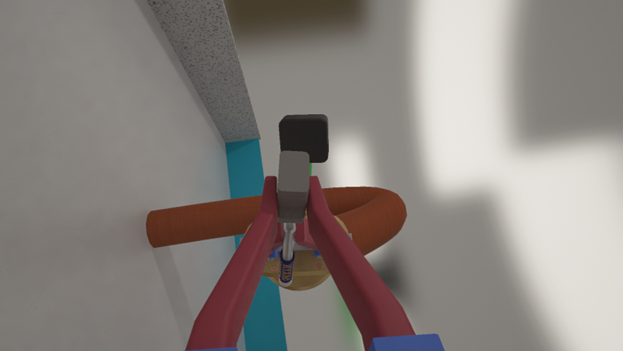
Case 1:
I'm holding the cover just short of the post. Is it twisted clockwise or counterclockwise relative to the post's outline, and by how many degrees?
Clockwise, 4 degrees.
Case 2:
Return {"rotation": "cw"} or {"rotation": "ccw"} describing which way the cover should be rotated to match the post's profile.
{"rotation": "ccw"}
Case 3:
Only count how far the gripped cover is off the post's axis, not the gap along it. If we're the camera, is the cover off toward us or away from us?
away from us
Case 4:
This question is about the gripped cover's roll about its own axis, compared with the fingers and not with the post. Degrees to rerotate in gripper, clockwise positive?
-4°
